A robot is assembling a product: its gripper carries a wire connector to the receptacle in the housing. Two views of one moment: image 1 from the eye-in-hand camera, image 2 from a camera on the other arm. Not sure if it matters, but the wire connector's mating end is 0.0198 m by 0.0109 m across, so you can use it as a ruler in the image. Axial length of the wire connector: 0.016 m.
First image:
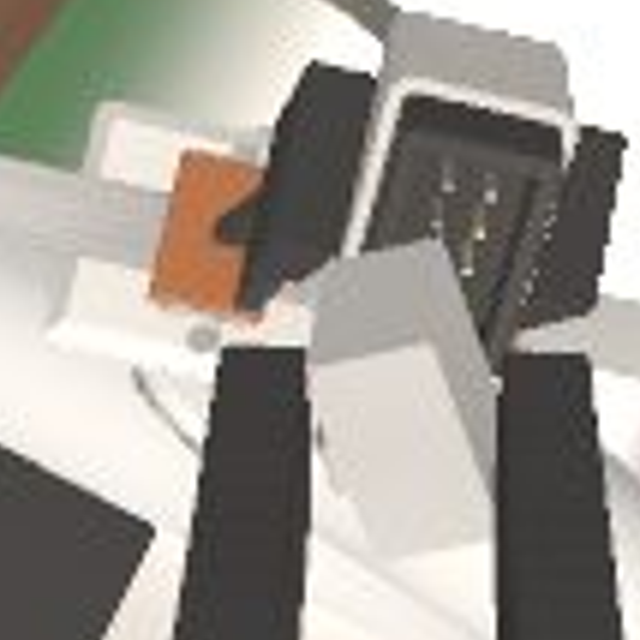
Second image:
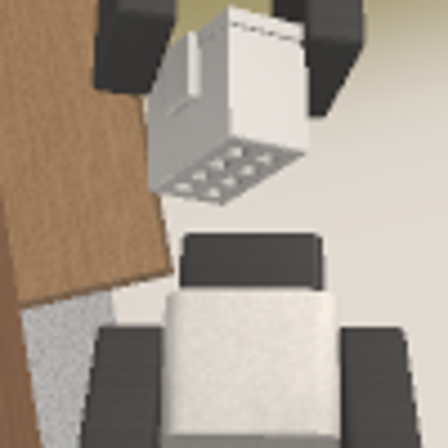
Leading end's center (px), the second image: [226, 173]
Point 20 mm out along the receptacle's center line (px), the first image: [454, 371]
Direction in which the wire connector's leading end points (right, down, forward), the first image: [0.07, -0.48, 0.87]
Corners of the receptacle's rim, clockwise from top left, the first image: [420, 149], [541, 177], [484, 359], [367, 333]
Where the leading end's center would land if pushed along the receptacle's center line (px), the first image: [416, 262]
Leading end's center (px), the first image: [415, 335]
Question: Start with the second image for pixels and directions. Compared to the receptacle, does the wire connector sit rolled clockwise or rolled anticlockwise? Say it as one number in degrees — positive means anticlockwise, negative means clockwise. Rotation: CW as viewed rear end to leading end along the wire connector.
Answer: 31
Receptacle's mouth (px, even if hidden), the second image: [251, 278]
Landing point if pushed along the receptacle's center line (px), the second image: [224, 272]
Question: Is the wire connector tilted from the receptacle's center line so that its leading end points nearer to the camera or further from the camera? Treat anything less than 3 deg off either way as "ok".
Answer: Further
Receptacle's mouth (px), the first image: [452, 256]
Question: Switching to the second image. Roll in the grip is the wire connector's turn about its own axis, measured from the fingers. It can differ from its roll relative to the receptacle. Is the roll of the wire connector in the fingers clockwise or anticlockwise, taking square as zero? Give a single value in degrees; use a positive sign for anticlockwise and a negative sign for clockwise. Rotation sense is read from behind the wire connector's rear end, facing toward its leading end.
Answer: 18
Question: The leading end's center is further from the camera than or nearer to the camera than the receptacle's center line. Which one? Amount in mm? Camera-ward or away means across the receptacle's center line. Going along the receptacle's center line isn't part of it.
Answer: Nearer, 1.5 mm
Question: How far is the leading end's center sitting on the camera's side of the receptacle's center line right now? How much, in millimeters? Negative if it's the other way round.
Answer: 1.5
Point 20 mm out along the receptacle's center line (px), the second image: [253, 130]
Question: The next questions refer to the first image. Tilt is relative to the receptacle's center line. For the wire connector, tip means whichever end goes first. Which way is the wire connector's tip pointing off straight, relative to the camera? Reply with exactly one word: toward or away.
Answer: toward
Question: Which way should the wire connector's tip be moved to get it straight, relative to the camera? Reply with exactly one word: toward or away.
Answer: away
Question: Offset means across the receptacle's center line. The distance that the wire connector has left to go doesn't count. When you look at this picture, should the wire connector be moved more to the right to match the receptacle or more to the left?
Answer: right
